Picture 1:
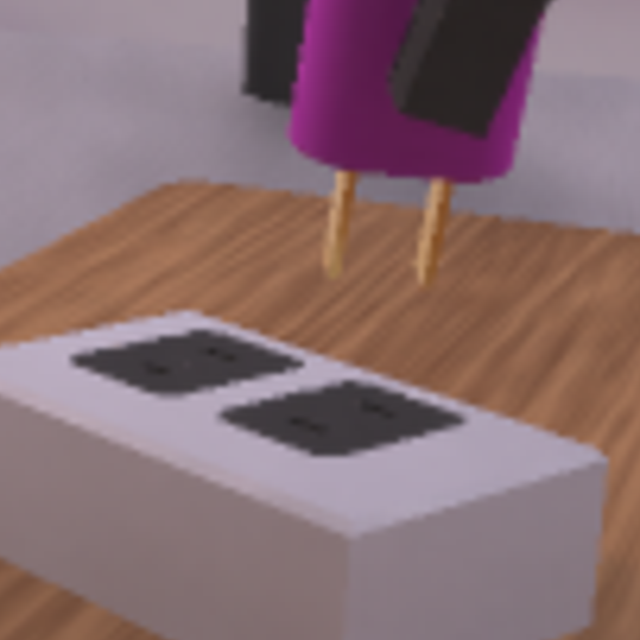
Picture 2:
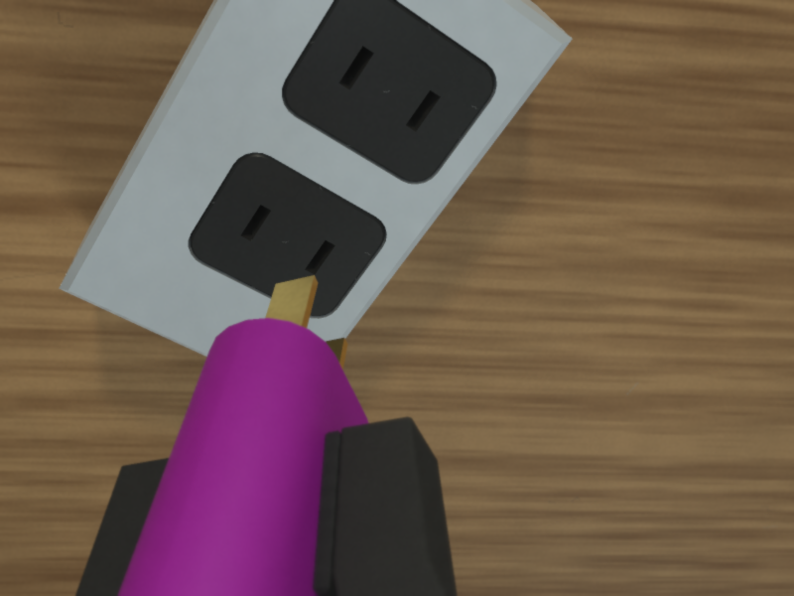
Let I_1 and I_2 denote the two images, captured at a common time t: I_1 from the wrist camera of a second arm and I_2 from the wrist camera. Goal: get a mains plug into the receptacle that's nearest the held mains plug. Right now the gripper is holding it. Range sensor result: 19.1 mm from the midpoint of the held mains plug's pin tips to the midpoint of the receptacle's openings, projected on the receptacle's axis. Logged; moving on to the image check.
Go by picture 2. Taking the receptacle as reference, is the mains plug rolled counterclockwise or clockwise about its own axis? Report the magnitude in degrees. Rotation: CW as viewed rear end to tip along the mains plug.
Clockwise, 37 degrees

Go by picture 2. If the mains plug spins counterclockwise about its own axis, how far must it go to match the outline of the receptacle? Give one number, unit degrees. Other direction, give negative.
37

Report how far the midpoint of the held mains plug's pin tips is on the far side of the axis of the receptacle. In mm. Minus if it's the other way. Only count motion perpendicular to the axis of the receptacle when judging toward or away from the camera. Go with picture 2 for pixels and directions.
3

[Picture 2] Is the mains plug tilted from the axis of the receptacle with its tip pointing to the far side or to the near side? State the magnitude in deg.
Near side, 8 degrees

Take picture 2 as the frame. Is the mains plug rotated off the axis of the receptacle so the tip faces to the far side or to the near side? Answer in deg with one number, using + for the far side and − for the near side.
-8

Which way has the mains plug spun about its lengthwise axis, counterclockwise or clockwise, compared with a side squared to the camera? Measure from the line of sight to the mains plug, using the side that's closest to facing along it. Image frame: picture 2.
Counterclockwise

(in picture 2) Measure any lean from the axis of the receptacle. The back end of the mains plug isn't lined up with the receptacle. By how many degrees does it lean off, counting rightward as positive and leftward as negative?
-9°

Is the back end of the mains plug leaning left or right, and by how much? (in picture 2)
Left, 9°

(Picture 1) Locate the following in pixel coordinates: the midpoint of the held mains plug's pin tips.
(377, 274)

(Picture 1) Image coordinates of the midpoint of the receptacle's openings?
(342, 417)

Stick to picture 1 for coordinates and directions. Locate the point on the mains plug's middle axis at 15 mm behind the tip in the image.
(396, 171)

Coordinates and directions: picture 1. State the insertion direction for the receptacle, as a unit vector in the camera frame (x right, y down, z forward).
[-0.06, 0.95, 0.30]

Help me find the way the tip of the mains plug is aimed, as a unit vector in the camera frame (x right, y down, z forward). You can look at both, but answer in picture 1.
[-0.15, 0.87, 0.47]

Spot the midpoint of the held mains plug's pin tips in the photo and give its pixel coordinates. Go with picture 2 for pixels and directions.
(313, 313)

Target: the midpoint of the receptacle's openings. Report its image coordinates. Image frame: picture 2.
(288, 240)

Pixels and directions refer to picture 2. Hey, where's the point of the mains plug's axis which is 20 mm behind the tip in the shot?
(290, 408)

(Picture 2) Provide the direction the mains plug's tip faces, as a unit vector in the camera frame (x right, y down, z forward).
[0.08, -0.63, 0.78]

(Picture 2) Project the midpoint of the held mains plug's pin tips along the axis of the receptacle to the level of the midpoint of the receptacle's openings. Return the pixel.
(312, 254)

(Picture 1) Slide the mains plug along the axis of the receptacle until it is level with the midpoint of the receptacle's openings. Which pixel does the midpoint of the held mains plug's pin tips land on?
(368, 411)

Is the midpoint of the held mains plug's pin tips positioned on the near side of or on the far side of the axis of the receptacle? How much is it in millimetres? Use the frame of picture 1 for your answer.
Far side, 3 mm

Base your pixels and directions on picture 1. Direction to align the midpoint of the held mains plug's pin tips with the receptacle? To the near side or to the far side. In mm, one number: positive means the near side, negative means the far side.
3
